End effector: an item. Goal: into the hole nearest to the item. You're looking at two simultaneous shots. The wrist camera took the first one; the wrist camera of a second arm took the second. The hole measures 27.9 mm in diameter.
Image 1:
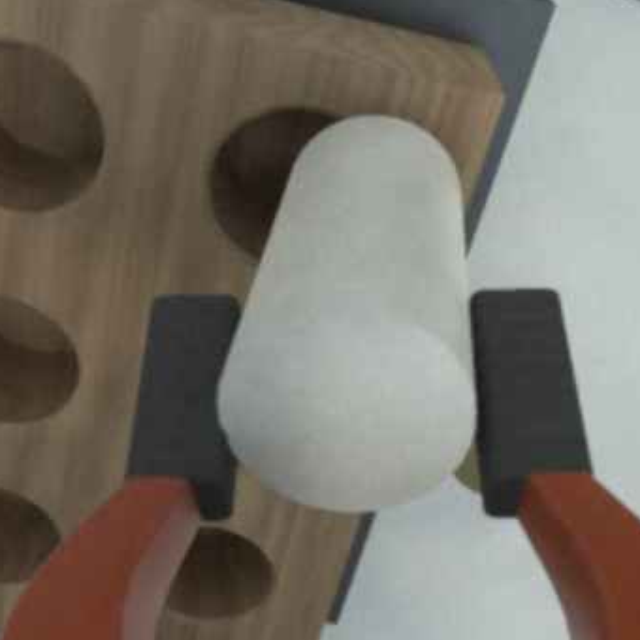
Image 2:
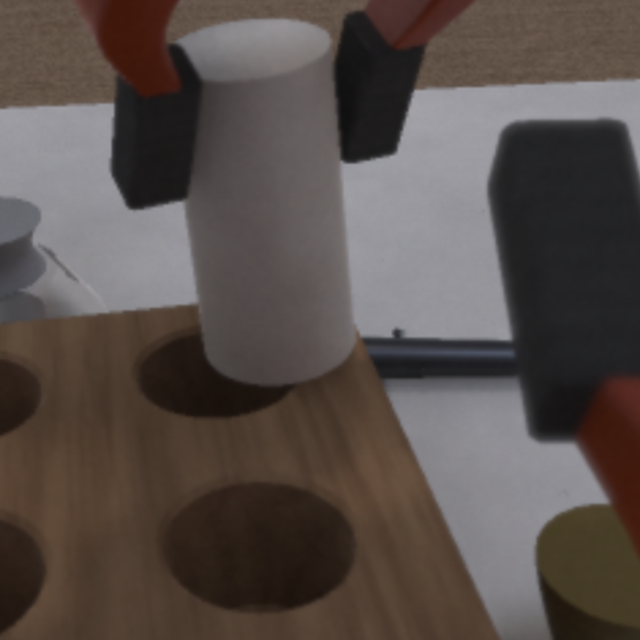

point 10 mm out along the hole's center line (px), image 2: (213, 319)
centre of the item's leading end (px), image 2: (280, 344)
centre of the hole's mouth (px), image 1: (295, 195)
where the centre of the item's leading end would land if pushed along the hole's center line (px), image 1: (373, 193)
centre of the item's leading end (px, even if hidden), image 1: (374, 196)
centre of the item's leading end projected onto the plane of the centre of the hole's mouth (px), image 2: (280, 351)
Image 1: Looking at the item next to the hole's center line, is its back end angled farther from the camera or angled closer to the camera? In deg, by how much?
0 degrees
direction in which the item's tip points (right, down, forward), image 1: [0.10, -0.52, 0.85]
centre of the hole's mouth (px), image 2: (216, 368)
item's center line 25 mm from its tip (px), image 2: (266, 223)
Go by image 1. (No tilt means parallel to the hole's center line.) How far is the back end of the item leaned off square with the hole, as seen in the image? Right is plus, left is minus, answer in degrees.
-5°
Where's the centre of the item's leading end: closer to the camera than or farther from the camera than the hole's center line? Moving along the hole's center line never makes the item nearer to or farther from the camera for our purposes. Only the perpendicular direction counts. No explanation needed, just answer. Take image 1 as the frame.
closer
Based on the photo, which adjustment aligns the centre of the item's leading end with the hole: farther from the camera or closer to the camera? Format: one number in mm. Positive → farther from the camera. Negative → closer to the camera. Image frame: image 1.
0.7
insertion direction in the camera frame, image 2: [0.05, 0.91, 0.41]
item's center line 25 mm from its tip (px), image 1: (364, 270)
